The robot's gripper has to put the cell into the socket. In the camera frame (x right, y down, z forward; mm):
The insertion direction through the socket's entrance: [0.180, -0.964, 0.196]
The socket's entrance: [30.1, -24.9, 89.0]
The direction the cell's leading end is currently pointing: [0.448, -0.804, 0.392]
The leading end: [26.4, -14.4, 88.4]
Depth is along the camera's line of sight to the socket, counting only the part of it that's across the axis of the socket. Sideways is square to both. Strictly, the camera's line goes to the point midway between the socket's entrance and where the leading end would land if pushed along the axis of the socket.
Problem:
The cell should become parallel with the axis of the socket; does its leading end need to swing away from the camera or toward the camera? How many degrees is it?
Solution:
toward, 17°
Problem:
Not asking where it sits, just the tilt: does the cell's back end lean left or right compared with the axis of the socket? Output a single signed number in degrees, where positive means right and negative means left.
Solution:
-13
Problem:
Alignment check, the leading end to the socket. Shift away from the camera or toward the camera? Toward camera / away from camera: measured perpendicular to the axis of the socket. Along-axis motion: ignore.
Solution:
toward
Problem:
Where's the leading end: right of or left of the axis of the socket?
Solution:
left
